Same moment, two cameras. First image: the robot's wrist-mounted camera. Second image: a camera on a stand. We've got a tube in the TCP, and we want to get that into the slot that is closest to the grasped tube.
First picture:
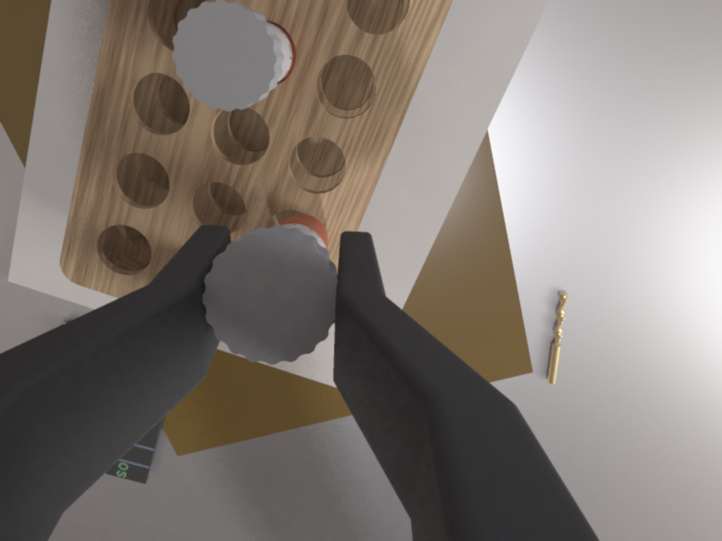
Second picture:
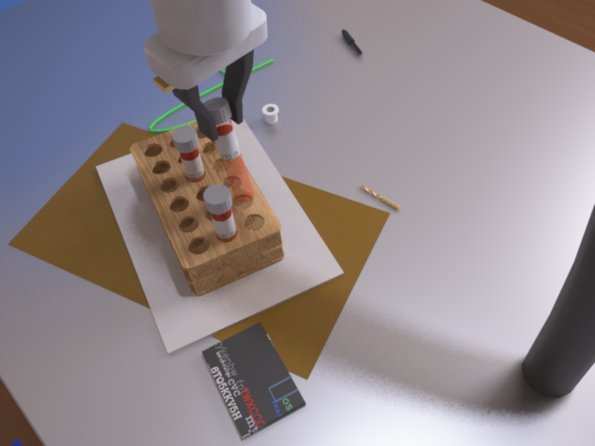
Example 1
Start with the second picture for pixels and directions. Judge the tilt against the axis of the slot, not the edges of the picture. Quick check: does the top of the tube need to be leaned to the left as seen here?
No.
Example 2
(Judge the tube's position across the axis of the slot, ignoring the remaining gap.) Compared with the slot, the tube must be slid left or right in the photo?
Left
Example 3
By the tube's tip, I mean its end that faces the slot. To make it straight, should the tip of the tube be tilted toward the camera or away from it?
The tip should be tilted 13° away from the camera.
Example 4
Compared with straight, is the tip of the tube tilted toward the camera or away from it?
The tip is tilted 13° toward the camera.
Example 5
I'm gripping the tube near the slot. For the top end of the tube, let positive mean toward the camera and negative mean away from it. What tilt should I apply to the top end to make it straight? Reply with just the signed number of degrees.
13
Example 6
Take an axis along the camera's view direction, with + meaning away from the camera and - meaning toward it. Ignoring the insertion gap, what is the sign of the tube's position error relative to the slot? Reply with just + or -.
+
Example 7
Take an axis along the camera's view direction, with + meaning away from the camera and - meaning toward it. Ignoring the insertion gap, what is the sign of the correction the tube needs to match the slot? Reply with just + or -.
-
